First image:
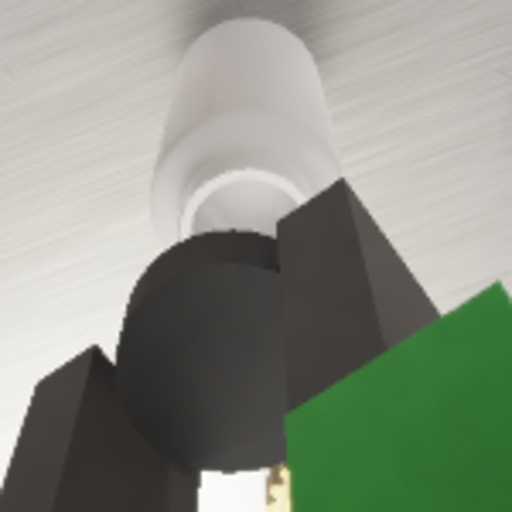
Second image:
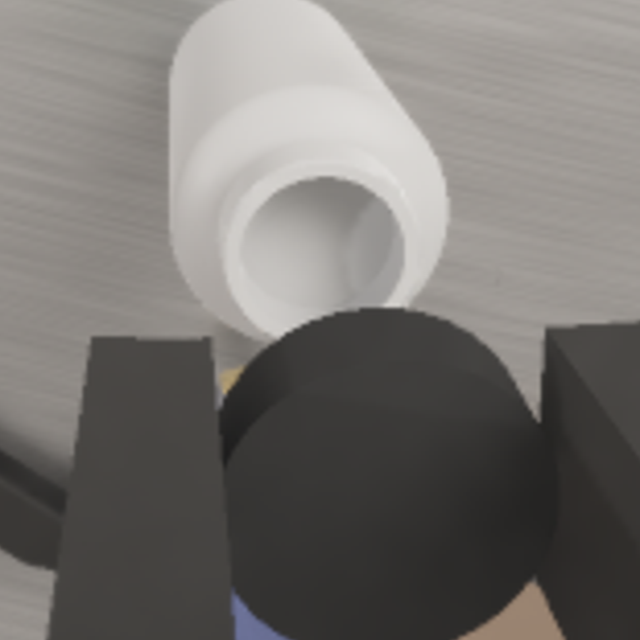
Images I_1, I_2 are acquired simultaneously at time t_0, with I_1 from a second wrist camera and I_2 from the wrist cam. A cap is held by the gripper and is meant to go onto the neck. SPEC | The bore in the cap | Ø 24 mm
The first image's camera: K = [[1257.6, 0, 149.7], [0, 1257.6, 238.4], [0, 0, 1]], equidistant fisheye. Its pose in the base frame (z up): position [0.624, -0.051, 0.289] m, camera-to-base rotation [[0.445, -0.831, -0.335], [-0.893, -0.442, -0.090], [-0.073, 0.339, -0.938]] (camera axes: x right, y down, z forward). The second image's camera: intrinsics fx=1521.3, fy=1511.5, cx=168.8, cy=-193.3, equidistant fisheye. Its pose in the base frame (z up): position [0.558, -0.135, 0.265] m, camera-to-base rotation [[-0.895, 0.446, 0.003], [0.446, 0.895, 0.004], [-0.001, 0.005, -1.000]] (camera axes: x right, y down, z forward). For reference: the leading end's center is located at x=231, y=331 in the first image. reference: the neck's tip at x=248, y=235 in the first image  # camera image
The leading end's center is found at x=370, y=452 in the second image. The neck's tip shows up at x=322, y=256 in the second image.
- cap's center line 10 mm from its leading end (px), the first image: x=230, y=365
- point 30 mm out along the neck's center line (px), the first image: x=248, y=310
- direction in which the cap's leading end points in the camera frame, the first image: [0.08, -0.33, 0.94]
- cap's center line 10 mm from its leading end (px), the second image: x=385, y=505
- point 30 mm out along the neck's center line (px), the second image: x=354, y=351
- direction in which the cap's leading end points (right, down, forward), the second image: [0.00, -0.02, 1.00]
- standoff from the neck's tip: 44.3 mm
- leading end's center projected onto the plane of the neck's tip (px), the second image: x=320, y=289
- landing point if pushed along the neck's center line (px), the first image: x=235, y=215

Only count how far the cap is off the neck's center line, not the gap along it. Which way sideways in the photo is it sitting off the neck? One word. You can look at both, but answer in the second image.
left

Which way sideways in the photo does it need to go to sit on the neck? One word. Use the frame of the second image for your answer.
right

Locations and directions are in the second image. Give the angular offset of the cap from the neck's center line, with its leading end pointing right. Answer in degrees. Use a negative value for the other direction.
+0.3

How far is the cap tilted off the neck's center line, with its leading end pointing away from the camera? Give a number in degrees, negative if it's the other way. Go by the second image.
-0.6

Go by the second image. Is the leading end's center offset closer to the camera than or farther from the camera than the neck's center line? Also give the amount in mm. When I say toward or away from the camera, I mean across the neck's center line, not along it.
farther, 3.6 mm

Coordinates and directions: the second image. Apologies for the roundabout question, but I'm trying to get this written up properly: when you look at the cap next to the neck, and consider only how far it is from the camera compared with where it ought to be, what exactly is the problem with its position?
It's too far from the camera

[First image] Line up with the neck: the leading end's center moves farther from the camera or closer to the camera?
farther

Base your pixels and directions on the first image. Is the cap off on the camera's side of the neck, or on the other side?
the camera's side
